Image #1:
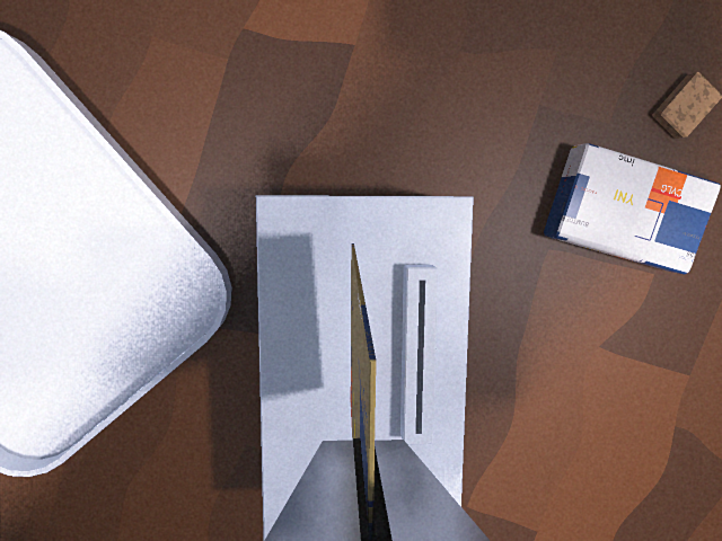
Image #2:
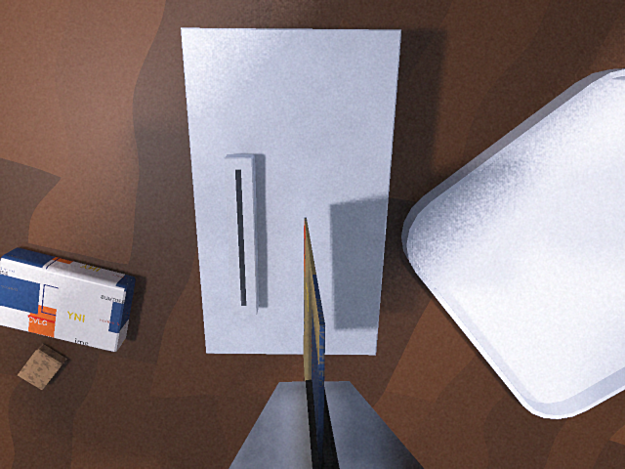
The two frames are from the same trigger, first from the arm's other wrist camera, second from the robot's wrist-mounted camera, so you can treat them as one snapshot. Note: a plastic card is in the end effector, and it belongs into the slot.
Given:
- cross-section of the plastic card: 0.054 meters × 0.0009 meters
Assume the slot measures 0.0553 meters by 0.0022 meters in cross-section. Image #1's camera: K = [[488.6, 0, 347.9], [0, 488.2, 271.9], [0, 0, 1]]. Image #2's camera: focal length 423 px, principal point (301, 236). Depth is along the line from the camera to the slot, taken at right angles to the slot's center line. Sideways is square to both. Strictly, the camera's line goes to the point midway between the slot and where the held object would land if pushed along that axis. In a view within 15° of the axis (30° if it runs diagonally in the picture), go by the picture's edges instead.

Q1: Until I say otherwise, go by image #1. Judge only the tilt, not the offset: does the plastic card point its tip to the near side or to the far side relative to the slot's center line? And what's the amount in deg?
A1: 5° to the near side
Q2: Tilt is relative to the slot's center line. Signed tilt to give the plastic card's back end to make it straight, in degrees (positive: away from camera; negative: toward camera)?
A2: -5°
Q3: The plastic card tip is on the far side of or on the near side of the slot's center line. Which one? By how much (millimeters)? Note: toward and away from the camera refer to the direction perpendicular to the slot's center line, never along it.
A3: 23 mm to the near side
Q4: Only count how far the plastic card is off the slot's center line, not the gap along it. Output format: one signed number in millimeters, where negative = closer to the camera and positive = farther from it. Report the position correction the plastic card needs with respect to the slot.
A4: 23
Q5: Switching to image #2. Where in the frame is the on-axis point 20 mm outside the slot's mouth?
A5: (232, 262)
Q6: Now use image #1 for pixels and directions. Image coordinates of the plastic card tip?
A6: (352, 327)
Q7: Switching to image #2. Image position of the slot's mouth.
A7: (241, 241)
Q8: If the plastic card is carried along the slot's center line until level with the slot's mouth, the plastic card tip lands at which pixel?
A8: (304, 276)
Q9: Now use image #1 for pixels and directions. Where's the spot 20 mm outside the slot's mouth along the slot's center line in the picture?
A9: (433, 379)
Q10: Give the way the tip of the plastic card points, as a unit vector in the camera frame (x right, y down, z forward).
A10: [-0.02, -0.24, 0.97]
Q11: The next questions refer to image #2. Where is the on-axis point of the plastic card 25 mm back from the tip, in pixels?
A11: (307, 318)
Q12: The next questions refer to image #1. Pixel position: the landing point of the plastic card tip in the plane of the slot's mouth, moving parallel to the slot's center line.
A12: (350, 318)
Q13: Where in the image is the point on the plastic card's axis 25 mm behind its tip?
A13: (355, 359)
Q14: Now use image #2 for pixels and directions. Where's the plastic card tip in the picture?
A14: (304, 289)
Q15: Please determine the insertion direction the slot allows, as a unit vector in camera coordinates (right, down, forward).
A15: [0.00, -0.33, 0.94]
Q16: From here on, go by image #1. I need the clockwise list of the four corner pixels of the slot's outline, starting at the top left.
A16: (419, 280), (425, 280), (421, 433), (415, 433)
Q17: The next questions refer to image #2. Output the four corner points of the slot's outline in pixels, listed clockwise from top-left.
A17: (235, 170), (241, 170), (246, 305), (241, 305)
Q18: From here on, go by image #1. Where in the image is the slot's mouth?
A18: (420, 358)
